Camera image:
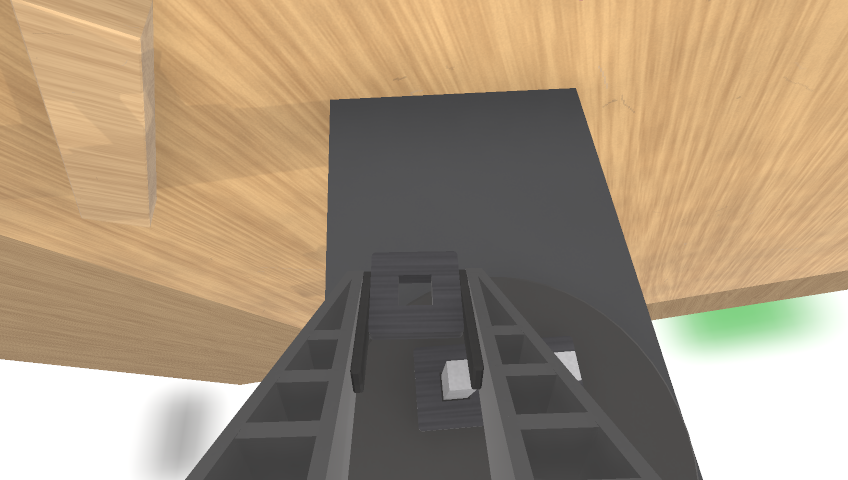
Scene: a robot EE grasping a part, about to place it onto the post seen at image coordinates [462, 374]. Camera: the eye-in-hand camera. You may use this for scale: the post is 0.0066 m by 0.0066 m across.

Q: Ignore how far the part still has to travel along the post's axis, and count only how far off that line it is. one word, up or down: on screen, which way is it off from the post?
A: up

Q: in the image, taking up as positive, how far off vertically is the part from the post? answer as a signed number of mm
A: +17.9 mm

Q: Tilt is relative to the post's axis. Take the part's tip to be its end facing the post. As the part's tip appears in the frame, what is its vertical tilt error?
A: Tip tilted down

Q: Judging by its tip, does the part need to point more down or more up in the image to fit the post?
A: up

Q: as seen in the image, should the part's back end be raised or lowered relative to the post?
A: it should be lowered.

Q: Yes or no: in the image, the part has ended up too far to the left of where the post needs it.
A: Yes

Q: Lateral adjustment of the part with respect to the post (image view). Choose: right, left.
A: Right

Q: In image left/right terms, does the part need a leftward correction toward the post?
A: No

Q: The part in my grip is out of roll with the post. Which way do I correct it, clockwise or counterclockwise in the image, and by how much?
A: Counterclockwise, by 3°.
